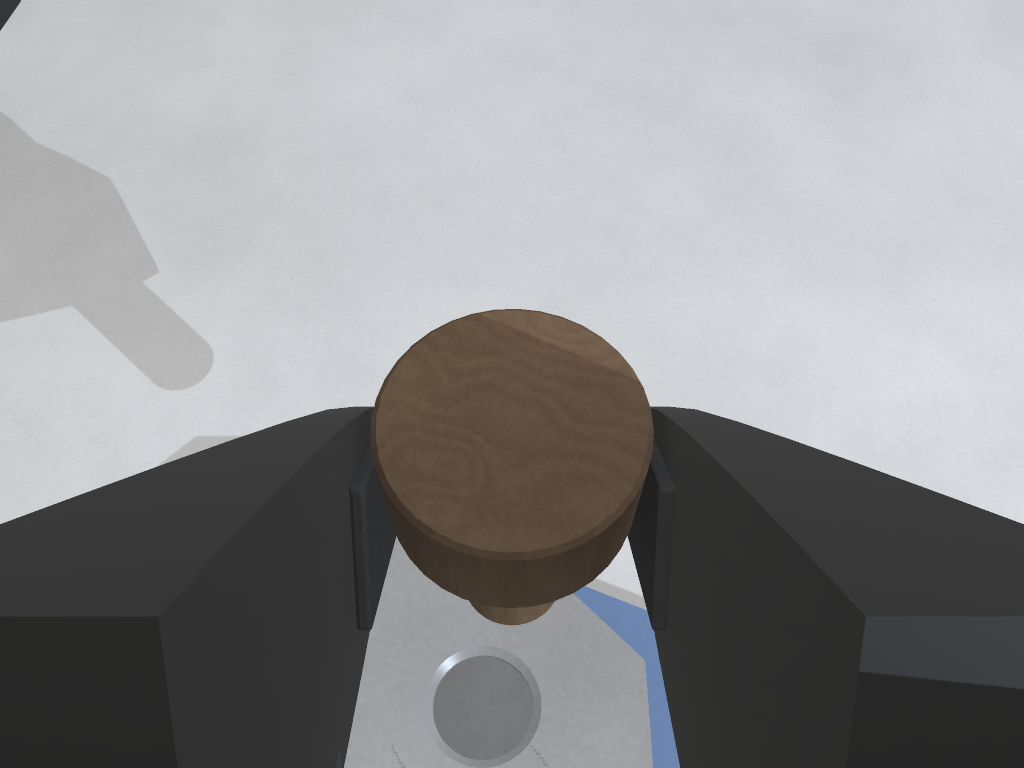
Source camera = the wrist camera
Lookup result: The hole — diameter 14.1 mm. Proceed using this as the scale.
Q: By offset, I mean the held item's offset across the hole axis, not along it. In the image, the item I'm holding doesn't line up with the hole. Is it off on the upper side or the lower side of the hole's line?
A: upper
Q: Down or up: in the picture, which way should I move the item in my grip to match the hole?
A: down
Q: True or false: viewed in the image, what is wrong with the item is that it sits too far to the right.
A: True
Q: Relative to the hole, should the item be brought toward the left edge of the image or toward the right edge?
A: It should be brought toward the left edge.
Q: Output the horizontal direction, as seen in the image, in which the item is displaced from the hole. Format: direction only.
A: right
